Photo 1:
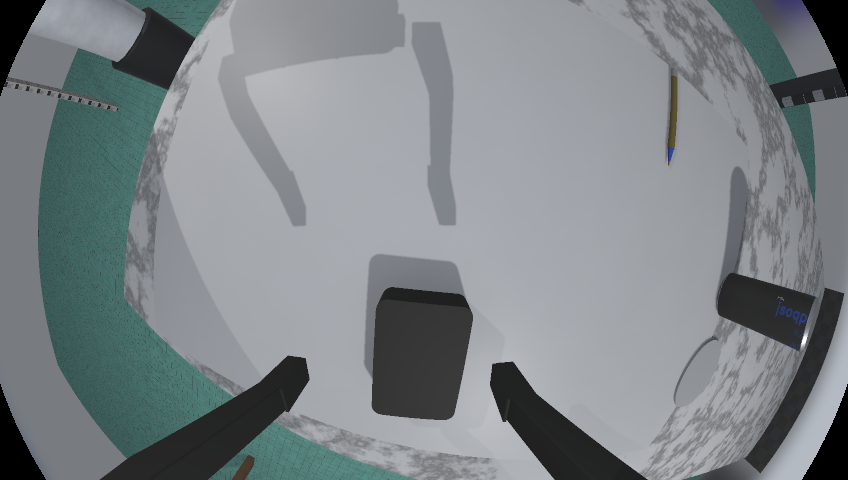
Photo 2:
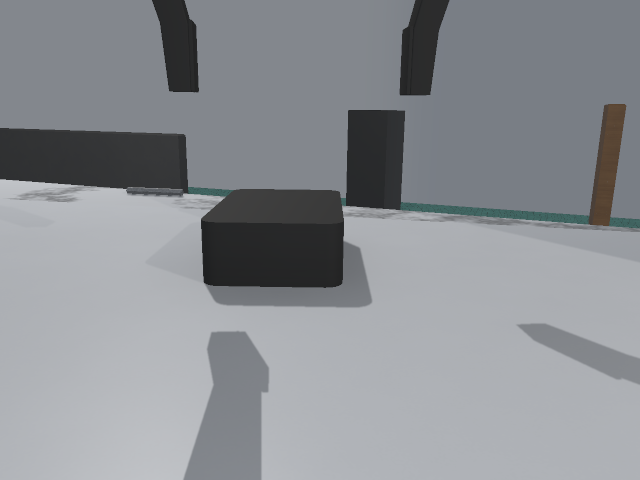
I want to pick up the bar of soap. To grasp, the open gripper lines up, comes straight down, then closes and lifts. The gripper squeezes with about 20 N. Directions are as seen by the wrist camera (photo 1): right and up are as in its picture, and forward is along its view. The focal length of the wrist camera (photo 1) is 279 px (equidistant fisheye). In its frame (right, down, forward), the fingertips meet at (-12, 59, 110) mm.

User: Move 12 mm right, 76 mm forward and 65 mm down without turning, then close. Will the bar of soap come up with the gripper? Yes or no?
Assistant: No
